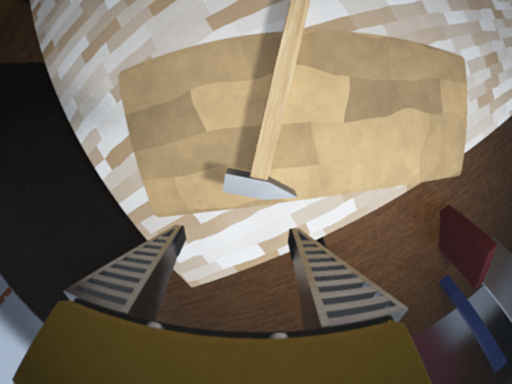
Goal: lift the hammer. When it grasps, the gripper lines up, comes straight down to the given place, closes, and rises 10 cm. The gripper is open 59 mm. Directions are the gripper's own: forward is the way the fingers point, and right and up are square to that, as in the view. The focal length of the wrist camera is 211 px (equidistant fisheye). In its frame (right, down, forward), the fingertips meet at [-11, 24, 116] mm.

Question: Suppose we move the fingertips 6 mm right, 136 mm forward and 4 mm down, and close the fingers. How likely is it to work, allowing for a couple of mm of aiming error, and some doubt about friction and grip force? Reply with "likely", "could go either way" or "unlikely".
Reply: could go either way
